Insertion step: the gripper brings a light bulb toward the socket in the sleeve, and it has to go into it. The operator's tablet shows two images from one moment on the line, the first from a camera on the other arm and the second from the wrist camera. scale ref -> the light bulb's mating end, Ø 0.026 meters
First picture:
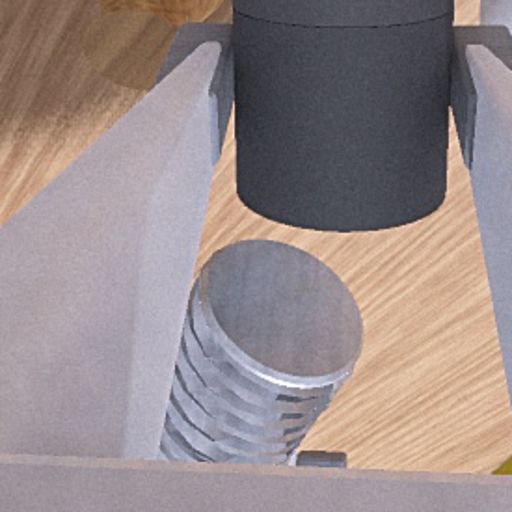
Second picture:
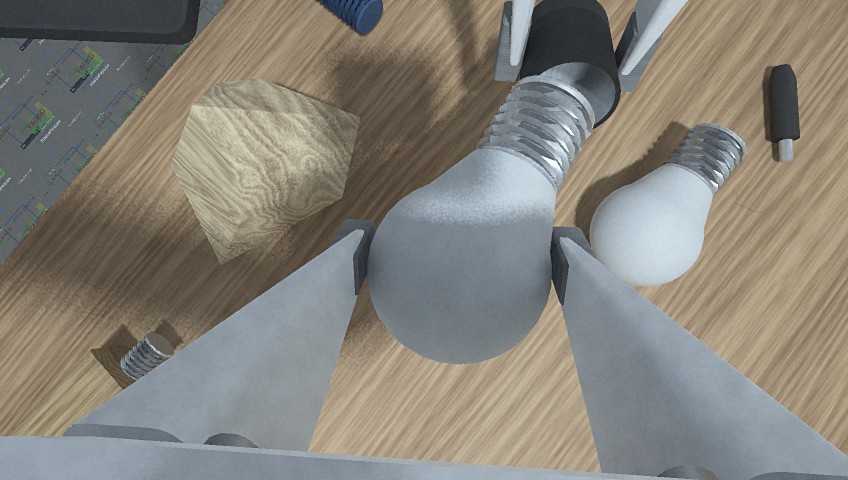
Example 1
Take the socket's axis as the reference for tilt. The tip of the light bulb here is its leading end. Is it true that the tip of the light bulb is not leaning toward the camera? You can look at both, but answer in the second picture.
No
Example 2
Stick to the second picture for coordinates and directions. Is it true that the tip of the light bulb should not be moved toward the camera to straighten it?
Yes
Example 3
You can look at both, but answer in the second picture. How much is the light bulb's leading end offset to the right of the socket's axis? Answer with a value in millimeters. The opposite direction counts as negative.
-5
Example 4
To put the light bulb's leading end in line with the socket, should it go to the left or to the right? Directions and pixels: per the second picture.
right
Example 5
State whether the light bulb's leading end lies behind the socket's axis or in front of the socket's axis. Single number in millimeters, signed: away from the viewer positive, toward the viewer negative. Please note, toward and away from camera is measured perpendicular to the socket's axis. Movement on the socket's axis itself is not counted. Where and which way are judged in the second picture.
-10
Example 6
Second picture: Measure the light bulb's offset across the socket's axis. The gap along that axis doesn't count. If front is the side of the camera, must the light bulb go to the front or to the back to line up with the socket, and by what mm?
To the back, 10 mm.
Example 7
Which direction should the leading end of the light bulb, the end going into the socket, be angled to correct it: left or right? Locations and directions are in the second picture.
left
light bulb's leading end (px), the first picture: (285, 303)
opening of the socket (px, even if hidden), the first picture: (340, 186)
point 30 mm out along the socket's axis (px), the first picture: (338, 368)
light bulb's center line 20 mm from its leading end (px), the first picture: (235, 386)
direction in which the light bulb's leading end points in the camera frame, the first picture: [0.38, -0.76, -0.52]
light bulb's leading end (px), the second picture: (553, 106)
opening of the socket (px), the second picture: (569, 100)
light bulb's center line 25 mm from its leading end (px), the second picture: (512, 177)
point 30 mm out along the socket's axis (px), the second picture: (575, 170)
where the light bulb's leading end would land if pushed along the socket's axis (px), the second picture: (551, 75)
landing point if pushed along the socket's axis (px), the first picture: (285, 209)
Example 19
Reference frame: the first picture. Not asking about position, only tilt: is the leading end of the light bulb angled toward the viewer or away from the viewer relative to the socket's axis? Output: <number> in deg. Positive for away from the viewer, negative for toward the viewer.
-18
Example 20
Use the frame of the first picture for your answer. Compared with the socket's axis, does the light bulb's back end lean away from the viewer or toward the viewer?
away
